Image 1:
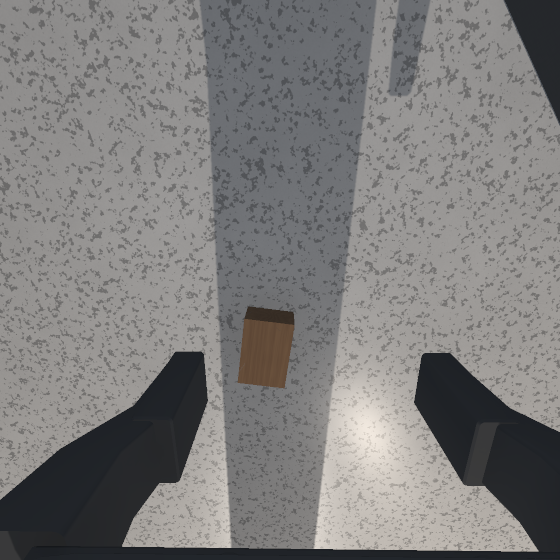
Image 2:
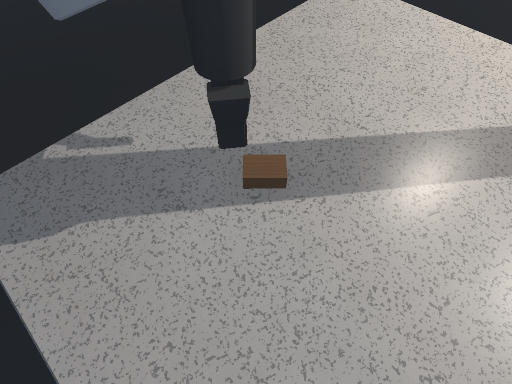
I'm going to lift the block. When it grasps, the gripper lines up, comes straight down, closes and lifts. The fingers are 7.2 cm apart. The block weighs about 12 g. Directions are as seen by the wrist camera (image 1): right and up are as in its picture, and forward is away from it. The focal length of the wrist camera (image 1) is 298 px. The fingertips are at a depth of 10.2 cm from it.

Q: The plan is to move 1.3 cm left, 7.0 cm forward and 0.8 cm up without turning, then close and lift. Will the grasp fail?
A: No

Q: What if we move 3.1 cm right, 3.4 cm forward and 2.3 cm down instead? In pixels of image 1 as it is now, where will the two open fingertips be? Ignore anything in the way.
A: [293, 404] and [451, 405]

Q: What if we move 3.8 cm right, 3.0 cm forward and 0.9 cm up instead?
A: [308, 333] and [471, 334]

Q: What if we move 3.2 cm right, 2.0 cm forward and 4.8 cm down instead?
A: [297, 477] and [474, 479]

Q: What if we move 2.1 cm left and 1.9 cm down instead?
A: [145, 431] and [355, 433]

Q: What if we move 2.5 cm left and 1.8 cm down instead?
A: [133, 430] and [343, 432]

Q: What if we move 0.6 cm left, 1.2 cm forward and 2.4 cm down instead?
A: [199, 429] and [387, 430]

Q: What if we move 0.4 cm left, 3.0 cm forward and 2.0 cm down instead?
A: [215, 399] and [377, 401]
